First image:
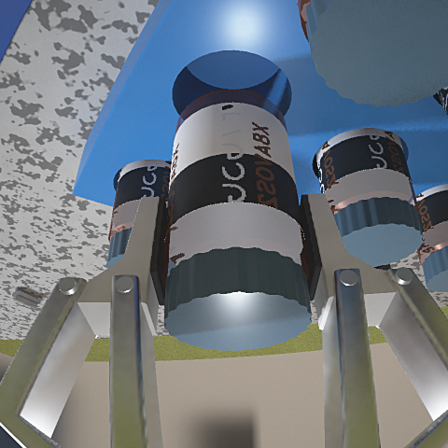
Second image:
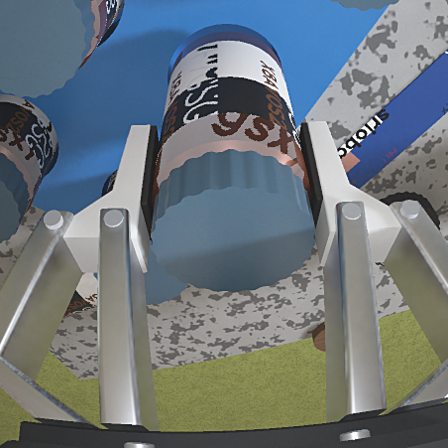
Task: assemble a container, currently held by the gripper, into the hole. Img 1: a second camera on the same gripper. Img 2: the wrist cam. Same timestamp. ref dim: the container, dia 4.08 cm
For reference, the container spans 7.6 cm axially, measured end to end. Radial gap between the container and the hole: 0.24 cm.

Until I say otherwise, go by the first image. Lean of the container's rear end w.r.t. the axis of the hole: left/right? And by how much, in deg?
2° right

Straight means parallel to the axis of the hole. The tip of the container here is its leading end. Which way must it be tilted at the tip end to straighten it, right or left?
right

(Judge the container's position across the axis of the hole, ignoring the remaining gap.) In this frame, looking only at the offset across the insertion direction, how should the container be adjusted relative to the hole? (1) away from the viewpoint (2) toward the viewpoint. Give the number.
2

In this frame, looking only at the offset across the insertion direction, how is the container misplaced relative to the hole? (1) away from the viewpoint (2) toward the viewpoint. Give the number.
1

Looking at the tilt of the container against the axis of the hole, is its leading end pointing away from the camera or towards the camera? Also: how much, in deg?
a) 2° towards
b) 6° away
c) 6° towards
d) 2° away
b

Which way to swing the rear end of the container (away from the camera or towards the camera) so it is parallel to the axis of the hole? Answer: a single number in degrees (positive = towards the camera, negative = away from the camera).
-6
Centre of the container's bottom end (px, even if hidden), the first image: [231, 131]
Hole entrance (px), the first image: [231, 98]
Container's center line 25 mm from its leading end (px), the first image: [232, 180]
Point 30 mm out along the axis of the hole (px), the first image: [230, 158]
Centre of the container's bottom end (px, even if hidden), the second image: [226, 80]
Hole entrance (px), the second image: [225, 79]
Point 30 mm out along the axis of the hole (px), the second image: [229, 114]
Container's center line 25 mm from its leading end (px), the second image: [228, 119]
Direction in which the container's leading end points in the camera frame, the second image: [-0.09, -0.65, 0.76]
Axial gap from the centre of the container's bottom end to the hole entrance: 13 mm
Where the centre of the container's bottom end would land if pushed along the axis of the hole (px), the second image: [225, 67]
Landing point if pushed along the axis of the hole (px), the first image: [231, 107]
